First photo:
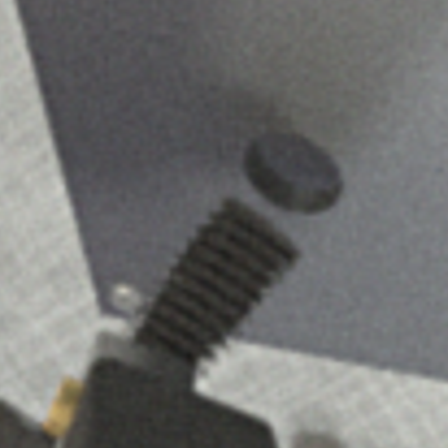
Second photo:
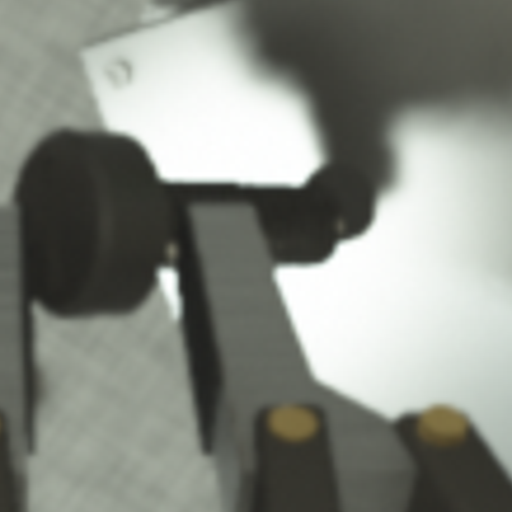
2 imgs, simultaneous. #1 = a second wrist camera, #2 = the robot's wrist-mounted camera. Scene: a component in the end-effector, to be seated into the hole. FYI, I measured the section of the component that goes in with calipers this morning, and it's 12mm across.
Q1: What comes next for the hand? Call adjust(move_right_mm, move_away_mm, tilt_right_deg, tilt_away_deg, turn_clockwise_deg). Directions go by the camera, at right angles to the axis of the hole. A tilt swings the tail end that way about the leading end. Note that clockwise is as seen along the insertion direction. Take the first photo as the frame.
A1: adjust(0.1, 0.0, 9, -34, 0)
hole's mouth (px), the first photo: [292, 174]
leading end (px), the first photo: [263, 226]
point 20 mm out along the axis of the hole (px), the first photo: [228, 290]
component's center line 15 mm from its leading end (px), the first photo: [180, 330]
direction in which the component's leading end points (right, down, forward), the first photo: [0.62, -0.79, 0.04]
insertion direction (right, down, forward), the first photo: [0.37, -0.72, 0.58]
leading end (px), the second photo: [317, 225]
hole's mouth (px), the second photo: [337, 203]
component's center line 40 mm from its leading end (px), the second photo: [66, 223]
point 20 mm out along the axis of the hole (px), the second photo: [292, 254]
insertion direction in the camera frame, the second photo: [0.50, -0.37, 0.78]
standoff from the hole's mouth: 9.4 mm
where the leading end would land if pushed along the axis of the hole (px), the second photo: [337, 203]
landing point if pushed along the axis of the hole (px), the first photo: [292, 174]
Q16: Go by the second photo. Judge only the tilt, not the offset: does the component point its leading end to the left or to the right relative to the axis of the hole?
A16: right
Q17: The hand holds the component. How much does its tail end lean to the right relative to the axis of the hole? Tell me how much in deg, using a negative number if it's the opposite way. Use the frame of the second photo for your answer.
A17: -33
